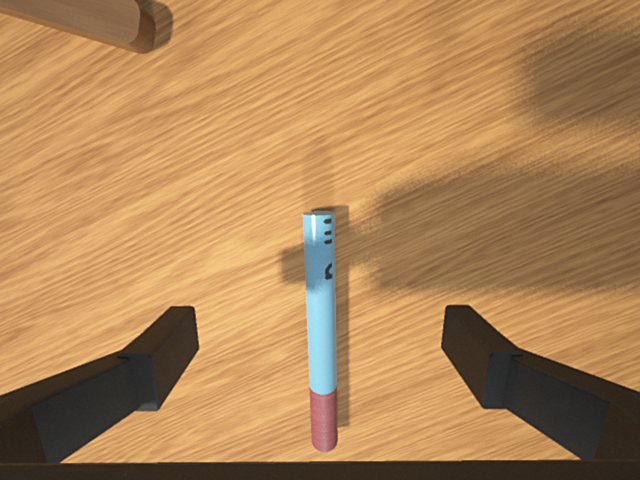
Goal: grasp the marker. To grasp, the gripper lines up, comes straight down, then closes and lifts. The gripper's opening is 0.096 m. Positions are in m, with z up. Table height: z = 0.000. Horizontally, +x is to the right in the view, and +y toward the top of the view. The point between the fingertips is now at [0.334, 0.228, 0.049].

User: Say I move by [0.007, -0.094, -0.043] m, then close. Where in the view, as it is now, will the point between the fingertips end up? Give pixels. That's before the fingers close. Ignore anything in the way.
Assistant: [330, 428]

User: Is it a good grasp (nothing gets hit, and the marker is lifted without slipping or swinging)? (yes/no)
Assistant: yes

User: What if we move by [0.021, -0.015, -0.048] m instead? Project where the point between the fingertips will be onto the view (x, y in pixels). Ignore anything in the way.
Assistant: [357, 306]

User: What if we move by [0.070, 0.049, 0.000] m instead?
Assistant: [518, 203]

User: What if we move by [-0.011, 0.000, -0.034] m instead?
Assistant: [298, 292]
